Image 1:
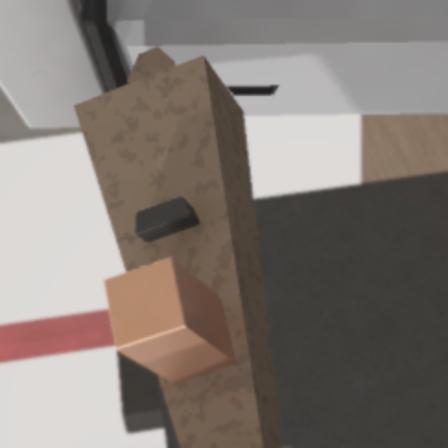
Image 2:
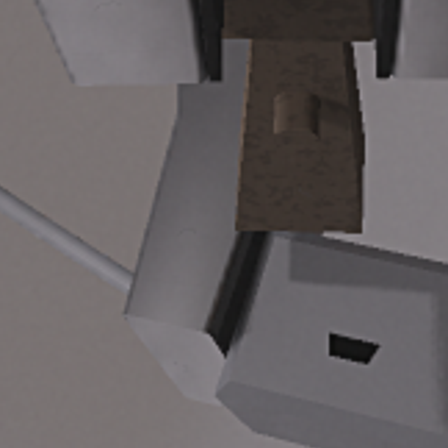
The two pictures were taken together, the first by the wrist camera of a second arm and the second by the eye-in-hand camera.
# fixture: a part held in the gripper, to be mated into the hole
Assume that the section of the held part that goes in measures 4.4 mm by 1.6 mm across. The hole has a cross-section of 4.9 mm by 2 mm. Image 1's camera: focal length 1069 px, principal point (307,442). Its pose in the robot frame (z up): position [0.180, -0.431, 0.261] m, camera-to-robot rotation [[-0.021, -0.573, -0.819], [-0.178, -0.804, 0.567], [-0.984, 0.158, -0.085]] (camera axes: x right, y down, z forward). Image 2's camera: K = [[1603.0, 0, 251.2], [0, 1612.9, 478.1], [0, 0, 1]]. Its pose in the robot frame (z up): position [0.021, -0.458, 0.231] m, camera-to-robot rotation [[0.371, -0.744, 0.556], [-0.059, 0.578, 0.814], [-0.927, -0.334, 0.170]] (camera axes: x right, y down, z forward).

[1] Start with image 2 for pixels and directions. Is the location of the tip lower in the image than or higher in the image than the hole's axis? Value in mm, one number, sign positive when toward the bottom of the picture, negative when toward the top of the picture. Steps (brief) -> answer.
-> Tip at (300,210), hole at (351,349)
Gap along the axis ≈ 1.9 mm
Pushed straight in, it lands at (305,217)
Its miss has a component of 135.9 px toward the top of the picture
Scale that way ≈ 10.19 px/mm
Offset = 135.9 / 10.19 = 13.3 mm
Answer: -13.3
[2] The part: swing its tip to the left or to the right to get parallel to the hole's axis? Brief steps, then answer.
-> Tip at (300,210)
30 mm back along its center line: (298,39)
If it were straight, that would be at (210,64)
The difference has a component of 86.8 px to the right
At about 12.81 px/mm, that's 86.8 / 12.81 = 6.8 mm
Its back end leans asin(6.8 / 30) = 13° that way, so its tip points to the left
Answer: Right
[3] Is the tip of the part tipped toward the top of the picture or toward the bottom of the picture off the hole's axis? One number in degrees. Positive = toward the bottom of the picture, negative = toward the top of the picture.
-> 3
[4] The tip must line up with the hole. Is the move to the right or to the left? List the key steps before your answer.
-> Tip at (300,210), hole at (351,349)
Gap along the axis ≈ 1.9 mm
Pushed straight in, it lands at (305,217)
Its miss has a component of 45.2 px to the left
Scale that way ≈ 10.47 px/mm
Offset = 45.2 / 10.47 = 4.3 mm
Answer: Right
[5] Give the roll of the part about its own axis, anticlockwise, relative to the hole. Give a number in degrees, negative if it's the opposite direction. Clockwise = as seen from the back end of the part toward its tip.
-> 16
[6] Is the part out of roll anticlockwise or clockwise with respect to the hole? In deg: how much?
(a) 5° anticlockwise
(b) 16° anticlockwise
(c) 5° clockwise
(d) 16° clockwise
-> b
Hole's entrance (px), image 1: (253,90)
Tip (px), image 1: (149,52)
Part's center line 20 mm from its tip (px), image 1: (194,265)
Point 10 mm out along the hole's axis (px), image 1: (254,191)
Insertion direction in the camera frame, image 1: [-0.02, -0.99, 0.13]
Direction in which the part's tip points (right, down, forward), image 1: [-0.22, -0.95, 0.24]
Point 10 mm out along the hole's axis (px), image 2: (328,316)
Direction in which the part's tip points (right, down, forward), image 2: [0.03, 0.27, 0.96]
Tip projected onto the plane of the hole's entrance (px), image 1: (149,31)
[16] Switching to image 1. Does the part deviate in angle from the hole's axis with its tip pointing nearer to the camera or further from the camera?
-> Further
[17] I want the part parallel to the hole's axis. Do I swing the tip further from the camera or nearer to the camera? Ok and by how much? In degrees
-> 8° nearer
